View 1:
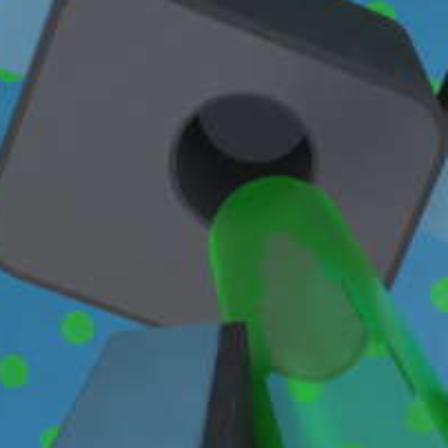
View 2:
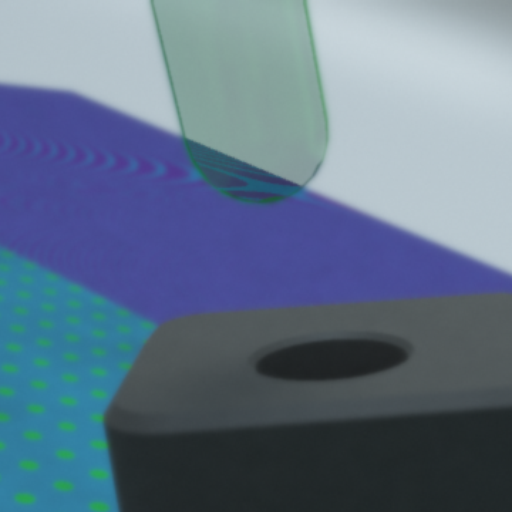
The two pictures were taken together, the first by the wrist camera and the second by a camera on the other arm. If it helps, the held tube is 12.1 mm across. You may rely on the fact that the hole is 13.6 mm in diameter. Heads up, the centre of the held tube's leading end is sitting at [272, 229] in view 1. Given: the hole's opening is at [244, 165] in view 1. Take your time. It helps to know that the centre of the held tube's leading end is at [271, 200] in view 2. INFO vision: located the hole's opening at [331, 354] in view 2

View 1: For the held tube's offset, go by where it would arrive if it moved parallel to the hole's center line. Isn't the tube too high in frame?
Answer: No
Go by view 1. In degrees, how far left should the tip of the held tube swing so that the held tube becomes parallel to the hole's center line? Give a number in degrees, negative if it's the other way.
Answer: -7
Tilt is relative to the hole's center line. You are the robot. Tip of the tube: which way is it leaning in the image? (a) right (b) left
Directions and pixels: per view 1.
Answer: b
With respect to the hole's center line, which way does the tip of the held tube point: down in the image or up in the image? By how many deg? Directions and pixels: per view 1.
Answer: down, 1 degree
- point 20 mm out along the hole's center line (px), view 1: [235, 213]
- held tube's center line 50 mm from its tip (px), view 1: [347, 416]
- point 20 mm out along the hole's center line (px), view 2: [310, 120]
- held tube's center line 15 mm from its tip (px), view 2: [232, 13]
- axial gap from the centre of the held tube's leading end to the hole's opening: 13.5 mm
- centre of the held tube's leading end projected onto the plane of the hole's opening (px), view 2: [287, 351]
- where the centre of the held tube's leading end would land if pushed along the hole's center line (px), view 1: [275, 196]
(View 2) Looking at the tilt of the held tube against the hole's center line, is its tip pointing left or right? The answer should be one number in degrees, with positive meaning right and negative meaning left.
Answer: +6
